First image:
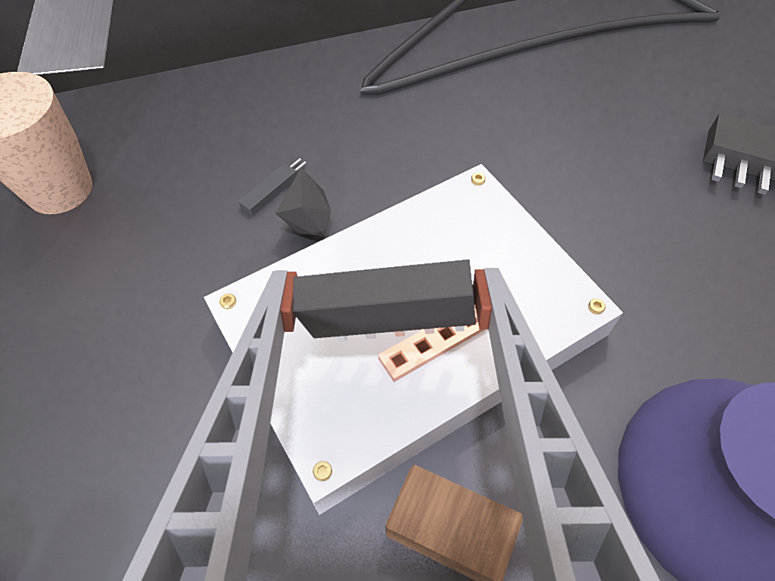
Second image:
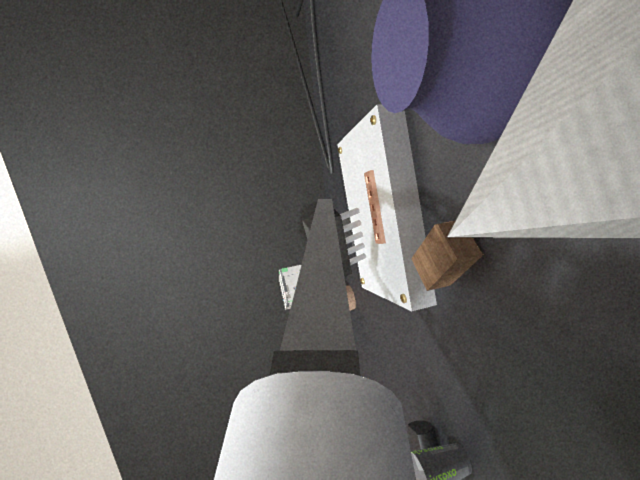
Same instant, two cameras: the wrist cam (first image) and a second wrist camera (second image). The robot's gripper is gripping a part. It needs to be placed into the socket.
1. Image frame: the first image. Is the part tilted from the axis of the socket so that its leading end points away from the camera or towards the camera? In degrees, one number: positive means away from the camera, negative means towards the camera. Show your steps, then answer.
Leading end at x=400, y=332
30 mm back along its center line: x=379, y=285
If it were straight, that would be at x=402, y=270
The difference has a component of 15.8 px towards the camera
At about 3.71 px/mm, that's 15.8 / 3.71 = 4.3 mm
Its back end leans asin(4.3 / 30) = 8° that way, so its leading end points away from the camera
Answer: 8

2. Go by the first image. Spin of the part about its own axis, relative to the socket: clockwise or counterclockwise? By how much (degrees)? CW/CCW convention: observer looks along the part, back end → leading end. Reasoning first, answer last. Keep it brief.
Across its leading end, its midline runs from x=338, y=337 to x=464, y=326
Matched to the socket, that would run from x=346, y=367 to x=452, y=297
So it's rolled about 31° clockwise
Answer: clockwise, 31 degrees

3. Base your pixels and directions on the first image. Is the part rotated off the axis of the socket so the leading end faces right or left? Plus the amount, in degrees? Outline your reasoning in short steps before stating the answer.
Leading end at x=400, y=332
30 mm back along its center line: x=379, y=285
If it were straight, that would be at x=402, y=270
The difference has a component of 20.5 px left
At about 4.41 px/mm, that's 20.5 / 4.41 = 4.6 mm
Its back end leans asin(4.6 / 30) = 9° that way, so its leading end points right
Answer: right, 9 degrees

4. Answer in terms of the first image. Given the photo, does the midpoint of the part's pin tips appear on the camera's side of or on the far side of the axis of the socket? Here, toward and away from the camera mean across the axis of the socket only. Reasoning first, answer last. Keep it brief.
The first image: leading end at x=400, y=332, socket at x=446, y=332
The second image: leading end at x=362, y=233, socket at x=372, y=207
Let g be the gap along the axis, d the offset away from the first image's camera, and s the offset to the right in the first image
s ≈ -12.7 mm
In the first image it looks -2.2 mm out along the axis: 0.48 g + 0.88 d + 0.07 s = -2.2
In the second image it looks 8.0 mm out along the axis: 0.92 g + 0.3 d - 0.24 s = 8.0
Solving: g = 7.1 mm, d = -5.4 mm
Answer: camera's side
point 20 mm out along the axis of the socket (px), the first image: x=453, y=295
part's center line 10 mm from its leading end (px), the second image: x=346, y=240
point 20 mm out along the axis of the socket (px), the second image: x=338, y=213
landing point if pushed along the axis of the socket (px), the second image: x=373, y=231
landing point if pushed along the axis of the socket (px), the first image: x=399, y=344
